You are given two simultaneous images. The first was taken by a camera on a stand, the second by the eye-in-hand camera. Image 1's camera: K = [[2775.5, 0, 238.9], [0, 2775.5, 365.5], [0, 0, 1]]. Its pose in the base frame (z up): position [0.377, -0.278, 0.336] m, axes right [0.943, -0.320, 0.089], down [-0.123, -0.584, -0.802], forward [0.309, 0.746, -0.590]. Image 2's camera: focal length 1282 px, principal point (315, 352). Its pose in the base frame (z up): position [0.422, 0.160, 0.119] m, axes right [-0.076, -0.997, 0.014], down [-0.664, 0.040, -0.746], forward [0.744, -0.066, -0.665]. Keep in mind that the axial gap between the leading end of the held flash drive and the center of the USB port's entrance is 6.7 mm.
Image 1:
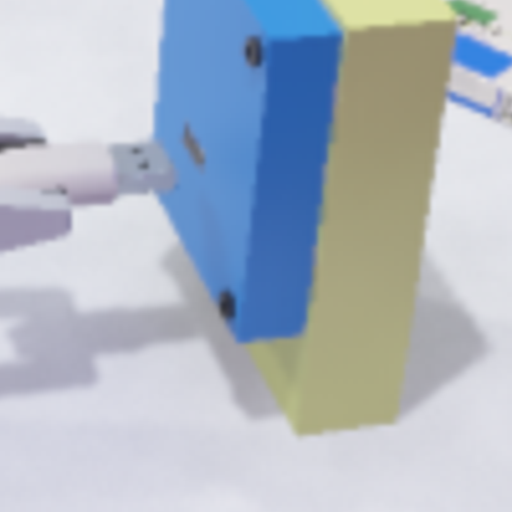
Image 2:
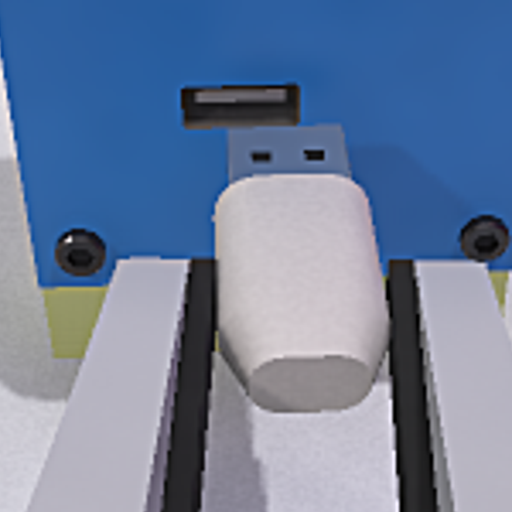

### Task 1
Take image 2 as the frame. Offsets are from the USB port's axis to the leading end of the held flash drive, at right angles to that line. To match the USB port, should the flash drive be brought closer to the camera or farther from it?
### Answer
Closer

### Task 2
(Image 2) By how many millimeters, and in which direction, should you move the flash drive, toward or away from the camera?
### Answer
0.8 mm toward the camera

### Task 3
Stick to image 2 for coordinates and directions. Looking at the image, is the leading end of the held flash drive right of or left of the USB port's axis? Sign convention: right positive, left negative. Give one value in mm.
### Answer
4.2

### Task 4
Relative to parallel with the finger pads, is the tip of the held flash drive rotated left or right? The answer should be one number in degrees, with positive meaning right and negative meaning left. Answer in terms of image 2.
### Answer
-4.2

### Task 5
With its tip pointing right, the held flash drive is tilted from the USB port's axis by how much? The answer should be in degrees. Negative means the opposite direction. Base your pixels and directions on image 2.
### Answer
0.0
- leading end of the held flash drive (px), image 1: (167, 164)
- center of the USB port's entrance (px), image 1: (193, 147)
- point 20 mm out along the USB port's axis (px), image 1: (95, 157)
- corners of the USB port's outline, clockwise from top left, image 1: (184, 119), (204, 153), (202, 176), (182, 142)
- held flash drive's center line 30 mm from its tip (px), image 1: (18, 180)
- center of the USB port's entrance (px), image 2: (241, 107)
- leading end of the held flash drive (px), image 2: (284, 143)
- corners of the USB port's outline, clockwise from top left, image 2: (180, 87), (300, 84), (300, 126), (183, 129)
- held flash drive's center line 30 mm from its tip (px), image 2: (304, 333)
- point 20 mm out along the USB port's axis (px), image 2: (248, 216)
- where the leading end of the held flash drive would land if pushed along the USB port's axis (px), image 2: (281, 110)
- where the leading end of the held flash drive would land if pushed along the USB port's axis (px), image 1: (199, 161)
